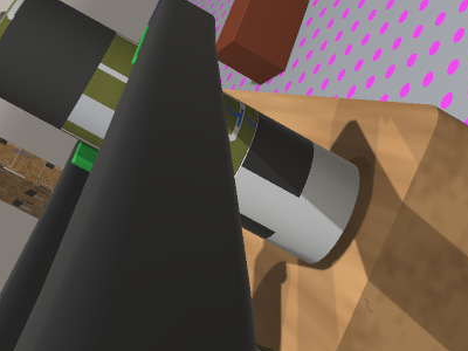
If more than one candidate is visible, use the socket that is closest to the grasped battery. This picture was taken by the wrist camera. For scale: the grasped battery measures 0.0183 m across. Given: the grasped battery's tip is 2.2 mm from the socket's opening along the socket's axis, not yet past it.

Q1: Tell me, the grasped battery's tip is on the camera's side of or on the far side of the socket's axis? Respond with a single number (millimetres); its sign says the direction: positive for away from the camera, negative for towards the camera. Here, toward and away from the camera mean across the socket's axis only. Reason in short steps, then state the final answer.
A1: Leading end at [332, 213], socket at [340, 204]
Gap along the axis ≈ 2.2 mm
Pushed straight in, it lands at [343, 219]
Its miss has a component of 8.6 px towards the camera
Scale that way ≈ 2.11 px/mm
Offset = 8.6 / 2.11 = 4.1 mm
Final answer: -4.1

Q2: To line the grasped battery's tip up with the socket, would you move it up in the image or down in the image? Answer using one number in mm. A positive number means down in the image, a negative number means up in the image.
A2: -2.0

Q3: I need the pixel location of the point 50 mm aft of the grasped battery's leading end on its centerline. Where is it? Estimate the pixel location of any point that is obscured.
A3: [79, 74]

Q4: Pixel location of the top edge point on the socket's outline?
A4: [363, 156]

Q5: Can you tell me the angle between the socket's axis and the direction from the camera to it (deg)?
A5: 69°

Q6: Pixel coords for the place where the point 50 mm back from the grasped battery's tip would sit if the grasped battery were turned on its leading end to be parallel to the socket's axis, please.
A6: [79, 74]
